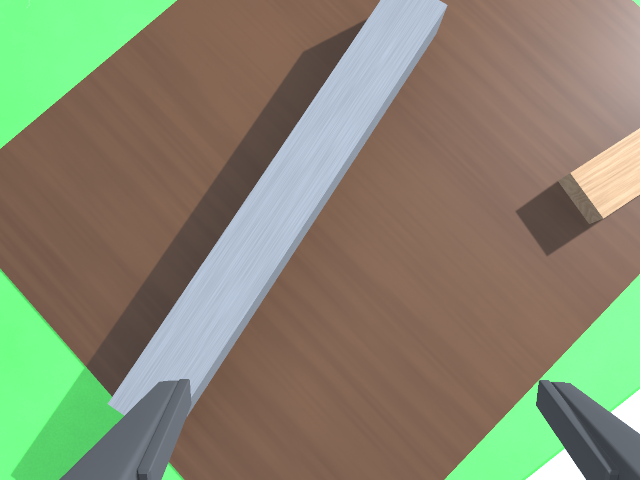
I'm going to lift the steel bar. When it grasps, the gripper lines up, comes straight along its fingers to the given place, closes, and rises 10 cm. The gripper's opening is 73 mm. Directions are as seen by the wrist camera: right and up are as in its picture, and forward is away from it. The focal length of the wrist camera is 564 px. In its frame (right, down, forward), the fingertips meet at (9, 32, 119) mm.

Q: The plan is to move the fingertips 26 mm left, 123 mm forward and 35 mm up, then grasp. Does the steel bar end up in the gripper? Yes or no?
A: No
